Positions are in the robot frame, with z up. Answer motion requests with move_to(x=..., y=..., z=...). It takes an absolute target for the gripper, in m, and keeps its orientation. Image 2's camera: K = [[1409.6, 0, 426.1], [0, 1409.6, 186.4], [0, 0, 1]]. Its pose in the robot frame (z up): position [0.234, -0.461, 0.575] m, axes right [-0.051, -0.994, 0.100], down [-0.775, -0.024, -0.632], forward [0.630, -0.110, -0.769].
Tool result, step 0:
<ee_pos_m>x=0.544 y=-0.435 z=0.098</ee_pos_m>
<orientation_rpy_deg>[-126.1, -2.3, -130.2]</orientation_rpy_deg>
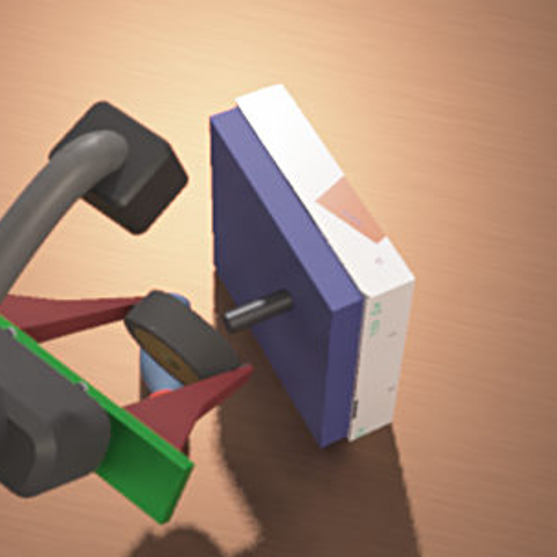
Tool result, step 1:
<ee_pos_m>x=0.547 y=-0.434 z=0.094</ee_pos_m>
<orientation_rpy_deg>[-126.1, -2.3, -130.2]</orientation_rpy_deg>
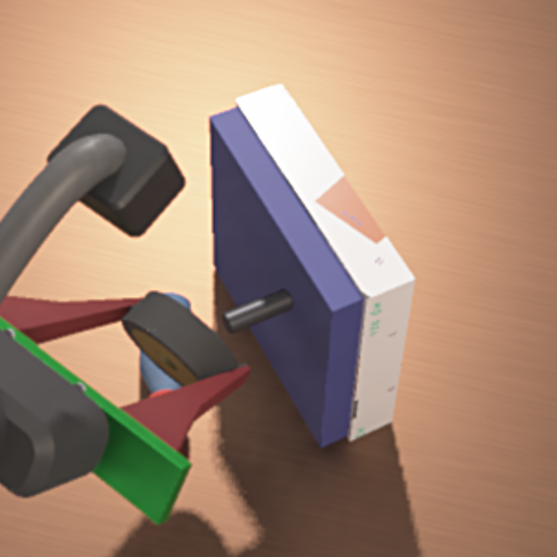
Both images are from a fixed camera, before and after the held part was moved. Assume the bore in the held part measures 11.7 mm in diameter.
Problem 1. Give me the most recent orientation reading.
[-126.1, -2.3, -130.2]

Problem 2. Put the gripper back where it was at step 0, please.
move_to(x=0.544, y=-0.435, z=0.098)
